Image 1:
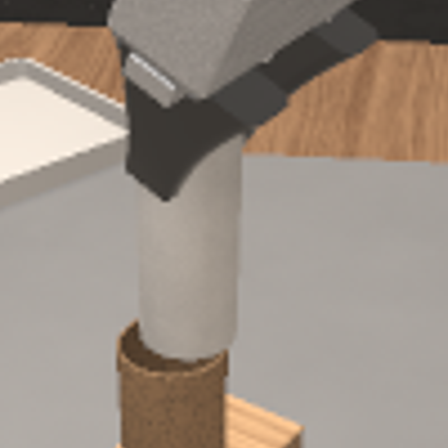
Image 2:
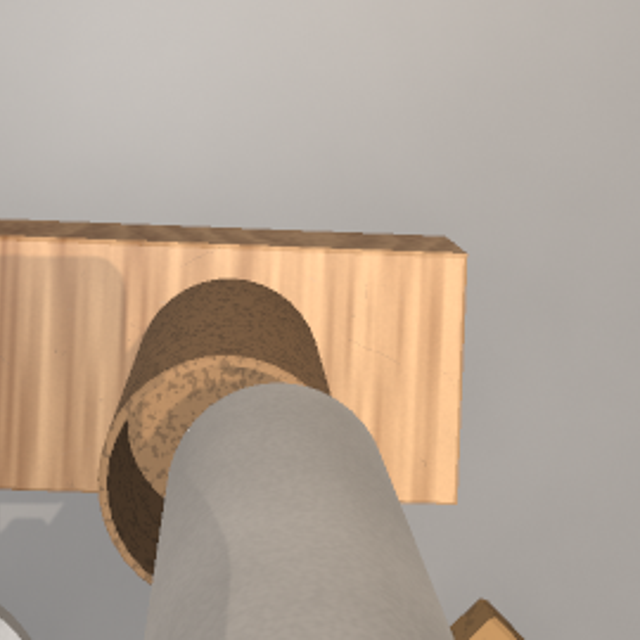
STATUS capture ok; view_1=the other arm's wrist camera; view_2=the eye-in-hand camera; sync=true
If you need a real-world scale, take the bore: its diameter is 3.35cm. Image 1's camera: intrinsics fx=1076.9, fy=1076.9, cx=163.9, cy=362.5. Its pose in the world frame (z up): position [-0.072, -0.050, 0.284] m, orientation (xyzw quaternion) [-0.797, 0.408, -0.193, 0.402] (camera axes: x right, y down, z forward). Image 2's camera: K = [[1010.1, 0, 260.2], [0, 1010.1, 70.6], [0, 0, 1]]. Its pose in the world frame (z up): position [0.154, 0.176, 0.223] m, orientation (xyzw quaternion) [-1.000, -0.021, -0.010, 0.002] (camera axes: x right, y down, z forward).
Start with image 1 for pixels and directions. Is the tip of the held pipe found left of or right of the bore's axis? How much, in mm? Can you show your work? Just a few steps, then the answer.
Tip at (188, 331), bore at (171, 342)
Gap along the axis ≈ 0.3 mm
Pushed straight in, it lands at (188, 332)
Its miss has a component of 16.4 px right
Scale that way ≈ 3.07 px/mm
Offset = 16.4 / 3.07 = 5.3 mm
Answer: Right, 5.3 mm
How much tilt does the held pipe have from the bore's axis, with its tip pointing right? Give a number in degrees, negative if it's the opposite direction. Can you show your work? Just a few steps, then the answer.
Tip at (188, 331)
50 mm back along its center line: (188, 194)
If it were straight, that would be at (187, 195)
The difference has a component of 1.5 px right
At about 3.34 px/mm, that's 1.5 / 3.34 = 0.4 mm
Its back end leans asin(0.4 / 50) = 0° that way
Answer: 0
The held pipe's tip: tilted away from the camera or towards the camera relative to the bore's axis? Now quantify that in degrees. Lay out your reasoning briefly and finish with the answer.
If it were straight, the held pipe would be seen about 55° from end-on
It's seen about 55° from end-on
Its back end leans 55 - 55 = 0°
Answer: 0°
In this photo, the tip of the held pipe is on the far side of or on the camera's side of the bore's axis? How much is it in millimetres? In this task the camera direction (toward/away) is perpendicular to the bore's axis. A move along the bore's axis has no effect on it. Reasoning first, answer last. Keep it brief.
Image 1: tip at (188, 331), bore at (171, 342)
Image 2: tip at (277, 493), bore at (224, 483)
Let g be the gap along the axis, d the offset away from image 1's camera, and s the offset to the right in image 1
s ≈ 5.3 mm
In image 1 it looks 3.5 mm out along the axis: 0.81 g + 0.59 d - 0.01 s = 3.5
In image 2 it looks 1.2 mm out along the axis: 0.37 g - 0.54 d + 0.75 s = 1.2
Solving: g = 0.4 mm, d = 5.4 mm
Answer: Far side, 5.4 mm
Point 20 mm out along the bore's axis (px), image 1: (170, 290)
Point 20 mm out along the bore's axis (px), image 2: (221, 548)
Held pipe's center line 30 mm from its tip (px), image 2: (290, 604)
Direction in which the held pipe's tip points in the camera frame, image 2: [-0.03, 0.00, 1.00]
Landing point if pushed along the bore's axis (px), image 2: (277, 492)
